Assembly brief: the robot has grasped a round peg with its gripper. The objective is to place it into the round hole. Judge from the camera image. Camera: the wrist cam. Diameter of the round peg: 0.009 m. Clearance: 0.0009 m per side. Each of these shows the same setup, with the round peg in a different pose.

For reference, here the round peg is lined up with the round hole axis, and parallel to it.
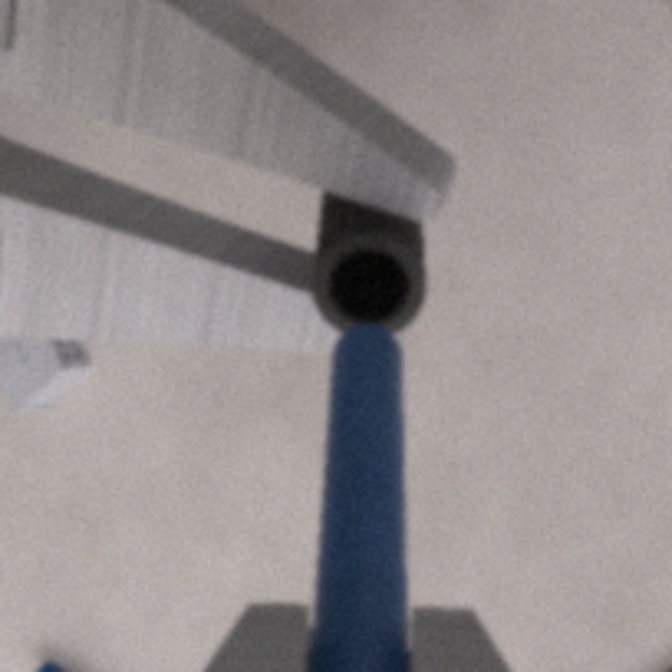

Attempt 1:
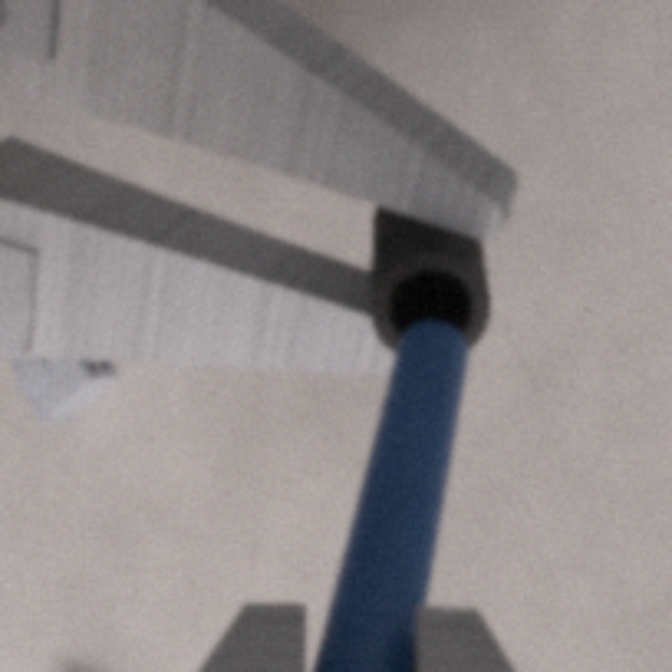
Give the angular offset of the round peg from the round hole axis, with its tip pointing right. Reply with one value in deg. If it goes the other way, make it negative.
7

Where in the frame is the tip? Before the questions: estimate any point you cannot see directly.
(432, 354)

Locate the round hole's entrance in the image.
(430, 310)

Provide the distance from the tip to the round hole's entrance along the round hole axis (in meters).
0.0112

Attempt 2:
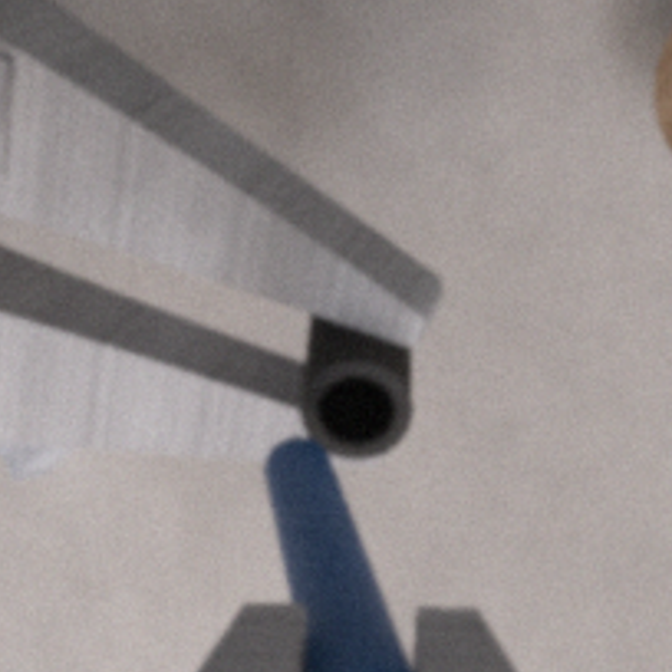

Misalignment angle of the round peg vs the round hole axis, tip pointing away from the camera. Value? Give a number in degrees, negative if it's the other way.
16

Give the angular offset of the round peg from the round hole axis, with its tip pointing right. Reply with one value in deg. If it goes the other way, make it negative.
-7

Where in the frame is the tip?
(298, 469)

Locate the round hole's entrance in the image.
(356, 412)

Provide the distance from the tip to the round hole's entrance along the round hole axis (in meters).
0.0154

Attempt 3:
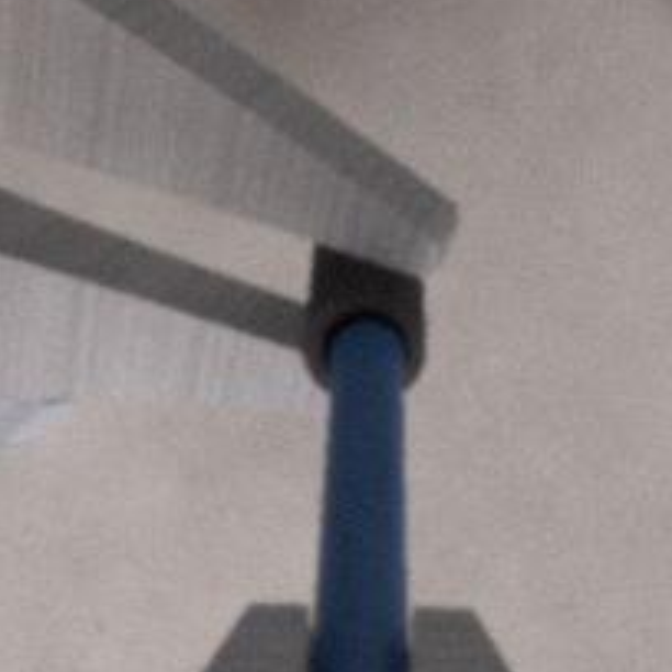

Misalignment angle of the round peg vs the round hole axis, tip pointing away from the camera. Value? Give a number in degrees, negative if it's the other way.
0

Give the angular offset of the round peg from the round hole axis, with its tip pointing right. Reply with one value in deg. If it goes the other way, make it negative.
0

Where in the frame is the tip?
(367, 355)

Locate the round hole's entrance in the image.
(364, 350)

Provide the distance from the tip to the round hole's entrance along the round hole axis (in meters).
0.0013

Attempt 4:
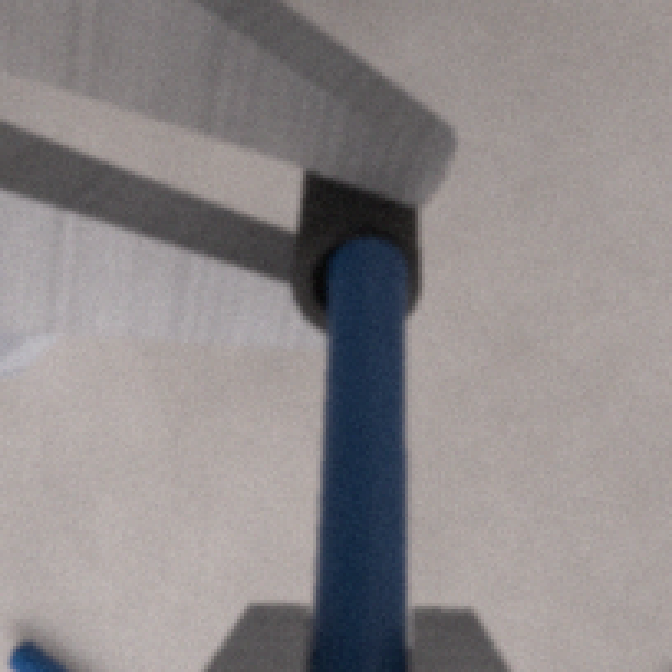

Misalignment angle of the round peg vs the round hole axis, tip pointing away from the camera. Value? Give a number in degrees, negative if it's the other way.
-9

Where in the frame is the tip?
(368, 270)

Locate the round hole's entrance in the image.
(356, 284)

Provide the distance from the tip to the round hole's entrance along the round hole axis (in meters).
0.0008
